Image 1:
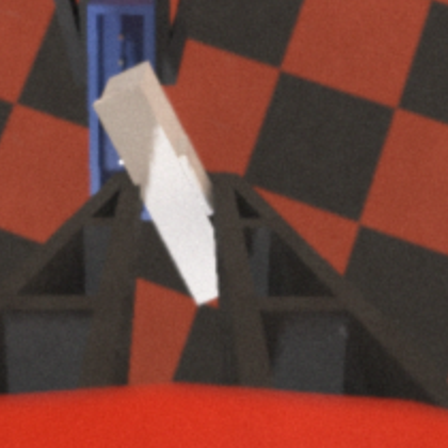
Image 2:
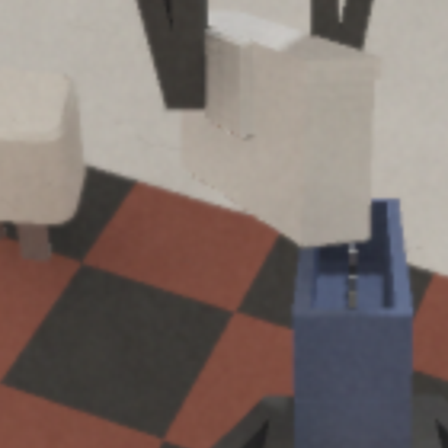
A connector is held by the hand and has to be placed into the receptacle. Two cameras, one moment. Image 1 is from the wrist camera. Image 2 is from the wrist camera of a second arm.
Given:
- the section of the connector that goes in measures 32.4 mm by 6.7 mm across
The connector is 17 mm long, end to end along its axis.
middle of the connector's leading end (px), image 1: x=174, y=157
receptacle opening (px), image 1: x=120, y=115
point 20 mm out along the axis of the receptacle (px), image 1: x=111, y=154
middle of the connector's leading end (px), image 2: x=266, y=202
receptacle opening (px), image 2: x=352, y=248
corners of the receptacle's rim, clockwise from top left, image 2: x=318, y=201, x=386, y=201, x=395, y=309, x=309, y=309
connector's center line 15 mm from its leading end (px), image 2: x=267, y=53
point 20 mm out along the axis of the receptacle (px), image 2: x=352, y=42
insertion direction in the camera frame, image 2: [0.00, 0.94, 0.34]
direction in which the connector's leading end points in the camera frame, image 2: [-0.03, 0.95, 0.31]
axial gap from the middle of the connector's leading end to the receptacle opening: 2.9 mm
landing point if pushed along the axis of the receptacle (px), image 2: x=267, y=230
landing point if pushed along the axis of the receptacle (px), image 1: x=174, y=152

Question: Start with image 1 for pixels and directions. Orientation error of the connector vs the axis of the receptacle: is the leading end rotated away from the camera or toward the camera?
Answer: toward

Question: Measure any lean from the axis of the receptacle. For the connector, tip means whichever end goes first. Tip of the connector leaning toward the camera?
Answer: Yes

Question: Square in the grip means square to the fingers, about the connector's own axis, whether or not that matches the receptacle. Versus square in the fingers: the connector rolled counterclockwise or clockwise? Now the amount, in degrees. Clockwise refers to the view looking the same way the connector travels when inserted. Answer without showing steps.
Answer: counterclockwise, 26 degrees

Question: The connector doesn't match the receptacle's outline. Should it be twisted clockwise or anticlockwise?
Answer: clockwise

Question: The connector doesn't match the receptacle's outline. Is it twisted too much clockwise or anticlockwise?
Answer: anticlockwise

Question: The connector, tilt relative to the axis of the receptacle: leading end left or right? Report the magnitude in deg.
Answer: right, 1 degree

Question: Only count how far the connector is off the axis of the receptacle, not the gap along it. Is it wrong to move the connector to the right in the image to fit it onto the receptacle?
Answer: Yes

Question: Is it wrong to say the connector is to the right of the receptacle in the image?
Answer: No

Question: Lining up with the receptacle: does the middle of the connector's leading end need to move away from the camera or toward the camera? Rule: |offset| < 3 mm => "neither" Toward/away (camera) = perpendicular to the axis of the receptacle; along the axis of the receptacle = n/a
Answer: toward
